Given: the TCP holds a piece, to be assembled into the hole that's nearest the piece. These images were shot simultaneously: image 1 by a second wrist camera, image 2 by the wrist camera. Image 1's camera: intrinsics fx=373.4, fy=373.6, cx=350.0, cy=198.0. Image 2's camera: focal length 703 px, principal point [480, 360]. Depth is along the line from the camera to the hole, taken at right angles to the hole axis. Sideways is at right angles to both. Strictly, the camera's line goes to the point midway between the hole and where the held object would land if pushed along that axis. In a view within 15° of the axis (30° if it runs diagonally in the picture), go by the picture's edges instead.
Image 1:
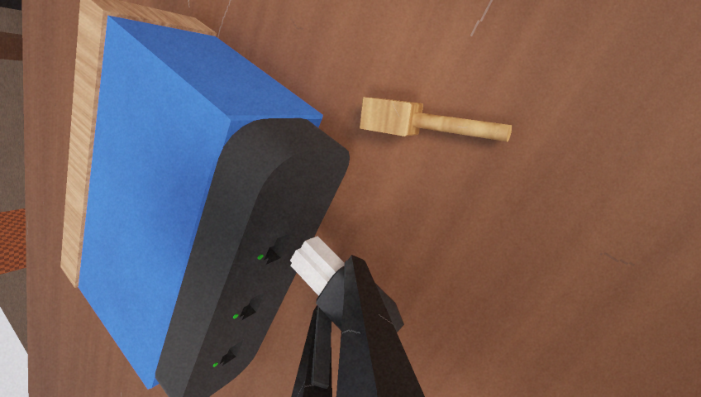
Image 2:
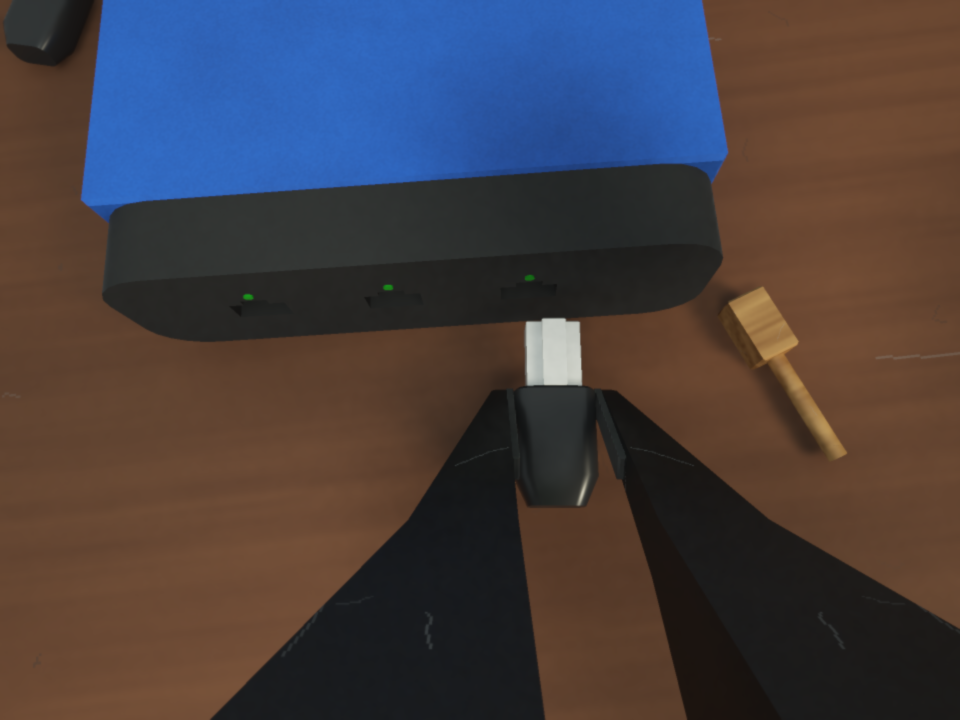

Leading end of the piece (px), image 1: [303, 250]
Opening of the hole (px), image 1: [279, 248]
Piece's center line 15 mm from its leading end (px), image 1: [334, 281]
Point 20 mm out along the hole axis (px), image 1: [319, 288]
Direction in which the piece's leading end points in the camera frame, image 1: [-0.70, -0.63, 0.34]
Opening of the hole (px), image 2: [528, 292]
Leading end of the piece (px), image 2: [551, 325]
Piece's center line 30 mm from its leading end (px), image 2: [555, 460]
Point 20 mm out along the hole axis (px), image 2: [535, 378]
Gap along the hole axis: 7.4 mm
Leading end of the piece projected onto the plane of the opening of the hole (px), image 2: [548, 294]
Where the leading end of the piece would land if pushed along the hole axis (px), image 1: [289, 236]
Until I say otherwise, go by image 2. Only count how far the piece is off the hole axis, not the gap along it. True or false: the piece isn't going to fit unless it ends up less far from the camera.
True
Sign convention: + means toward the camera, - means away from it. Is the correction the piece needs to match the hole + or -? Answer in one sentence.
The correction is +.
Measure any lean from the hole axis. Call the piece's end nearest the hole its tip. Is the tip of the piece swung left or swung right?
It's swung right.
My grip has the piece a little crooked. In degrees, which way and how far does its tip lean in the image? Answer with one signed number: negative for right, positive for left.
-3°
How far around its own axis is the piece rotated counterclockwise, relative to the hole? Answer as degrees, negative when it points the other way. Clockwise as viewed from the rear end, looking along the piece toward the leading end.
-2
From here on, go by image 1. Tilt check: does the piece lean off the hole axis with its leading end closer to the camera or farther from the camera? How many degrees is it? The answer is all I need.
Closer, 2°
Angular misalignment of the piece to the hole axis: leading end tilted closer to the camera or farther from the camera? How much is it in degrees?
Closer, 2°
